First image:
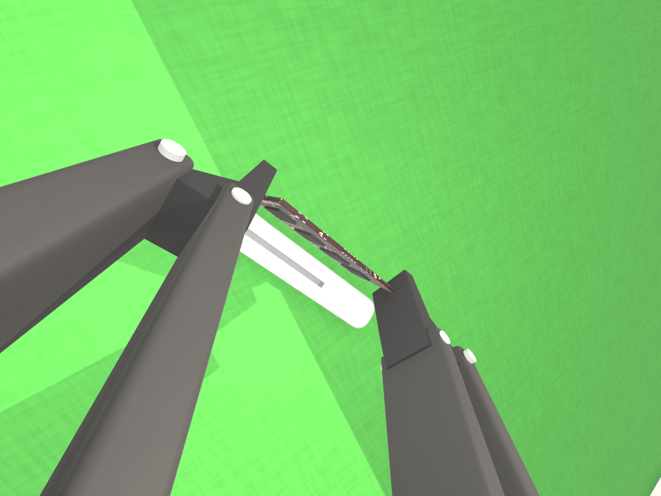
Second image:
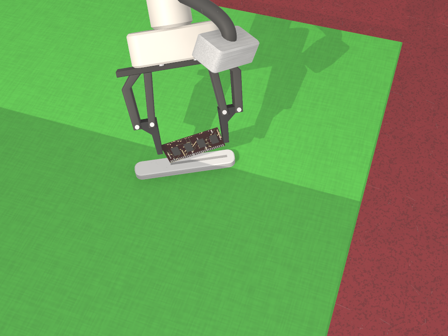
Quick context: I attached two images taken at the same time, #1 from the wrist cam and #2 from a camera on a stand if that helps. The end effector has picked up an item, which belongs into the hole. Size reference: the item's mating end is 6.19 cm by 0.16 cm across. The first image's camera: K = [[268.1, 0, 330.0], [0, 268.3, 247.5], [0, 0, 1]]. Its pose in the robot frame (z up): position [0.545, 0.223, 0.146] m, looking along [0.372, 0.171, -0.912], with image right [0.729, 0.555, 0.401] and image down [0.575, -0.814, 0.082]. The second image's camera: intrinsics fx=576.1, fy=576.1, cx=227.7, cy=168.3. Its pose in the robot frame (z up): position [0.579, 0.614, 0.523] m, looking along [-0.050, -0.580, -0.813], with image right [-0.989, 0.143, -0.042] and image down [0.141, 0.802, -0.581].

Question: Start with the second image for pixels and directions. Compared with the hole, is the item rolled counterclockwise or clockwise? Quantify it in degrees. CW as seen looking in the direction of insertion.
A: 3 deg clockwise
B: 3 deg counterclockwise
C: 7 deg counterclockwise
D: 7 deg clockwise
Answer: B
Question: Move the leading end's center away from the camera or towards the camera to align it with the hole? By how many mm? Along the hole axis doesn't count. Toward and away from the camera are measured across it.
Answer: 12 mm away
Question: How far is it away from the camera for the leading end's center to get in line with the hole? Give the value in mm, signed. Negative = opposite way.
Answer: 12
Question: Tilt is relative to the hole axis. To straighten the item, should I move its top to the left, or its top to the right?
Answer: Top to the right
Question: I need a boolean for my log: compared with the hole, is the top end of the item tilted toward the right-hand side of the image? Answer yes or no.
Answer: no
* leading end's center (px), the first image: (307, 238)
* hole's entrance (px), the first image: (277, 253)
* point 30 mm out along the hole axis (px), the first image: (293, 260)
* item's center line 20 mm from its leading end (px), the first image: (332, 248)
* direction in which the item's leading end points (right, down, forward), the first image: [-0.53, -0.21, 0.82]
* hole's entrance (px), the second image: (198, 159)
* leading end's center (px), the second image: (197, 153)
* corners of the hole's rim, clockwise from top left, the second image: (170, 162), (226, 154), (227, 157), (170, 165)
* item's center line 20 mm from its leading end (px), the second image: (191, 142)
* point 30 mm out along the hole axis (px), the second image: (196, 143)
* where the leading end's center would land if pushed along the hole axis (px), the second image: (199, 168)
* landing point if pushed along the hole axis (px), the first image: (291, 236)
